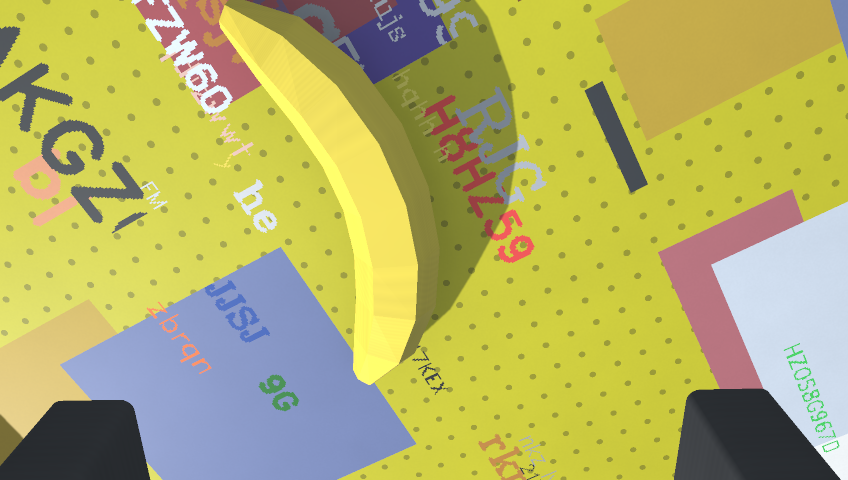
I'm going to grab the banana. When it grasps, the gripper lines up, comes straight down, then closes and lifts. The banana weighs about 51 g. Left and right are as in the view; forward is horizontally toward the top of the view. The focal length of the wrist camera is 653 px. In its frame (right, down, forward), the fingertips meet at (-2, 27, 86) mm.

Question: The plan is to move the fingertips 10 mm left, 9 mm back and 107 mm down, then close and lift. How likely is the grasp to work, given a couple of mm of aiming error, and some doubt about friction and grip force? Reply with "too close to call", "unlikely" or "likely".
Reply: unlikely

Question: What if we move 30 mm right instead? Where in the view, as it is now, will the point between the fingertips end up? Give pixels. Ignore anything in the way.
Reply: (640, 442)

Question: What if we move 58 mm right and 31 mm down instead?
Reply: (748, 325)

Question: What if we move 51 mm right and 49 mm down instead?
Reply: (668, 280)
